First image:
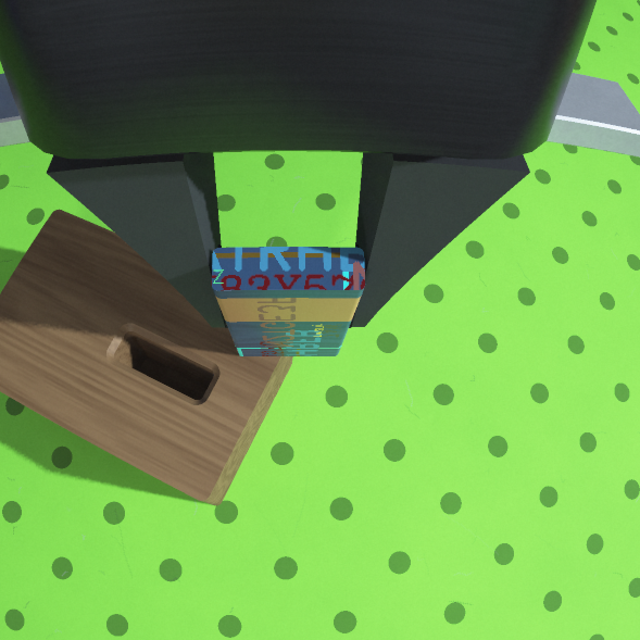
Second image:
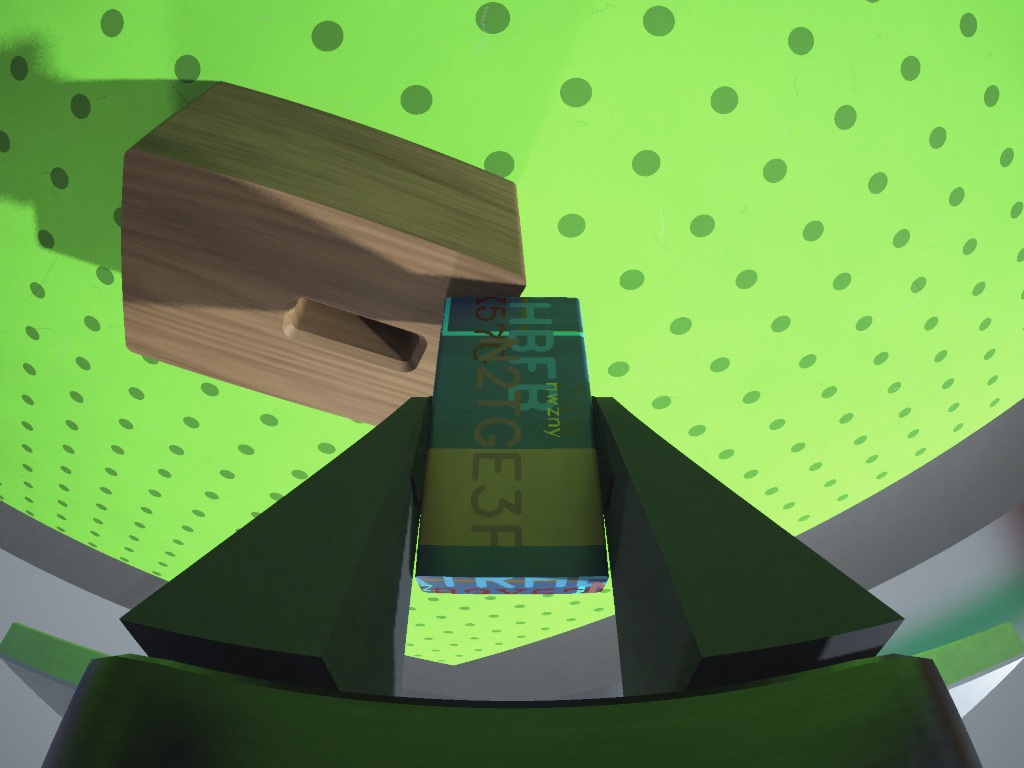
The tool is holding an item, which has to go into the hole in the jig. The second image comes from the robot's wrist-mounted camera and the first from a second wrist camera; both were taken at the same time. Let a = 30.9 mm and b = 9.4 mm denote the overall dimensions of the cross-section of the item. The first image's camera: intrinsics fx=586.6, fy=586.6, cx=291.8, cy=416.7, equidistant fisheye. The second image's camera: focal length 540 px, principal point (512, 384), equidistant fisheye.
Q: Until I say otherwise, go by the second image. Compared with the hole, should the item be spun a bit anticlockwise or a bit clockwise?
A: clockwise
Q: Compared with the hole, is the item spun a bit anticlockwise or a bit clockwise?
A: anticlockwise
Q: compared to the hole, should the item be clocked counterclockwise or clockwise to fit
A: clockwise
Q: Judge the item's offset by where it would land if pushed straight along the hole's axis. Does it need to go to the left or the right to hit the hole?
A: left
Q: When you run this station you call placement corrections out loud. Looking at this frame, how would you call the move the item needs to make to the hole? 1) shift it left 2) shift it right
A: 1
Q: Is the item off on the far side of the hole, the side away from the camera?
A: No
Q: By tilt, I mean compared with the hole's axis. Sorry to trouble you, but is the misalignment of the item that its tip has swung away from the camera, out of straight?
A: No
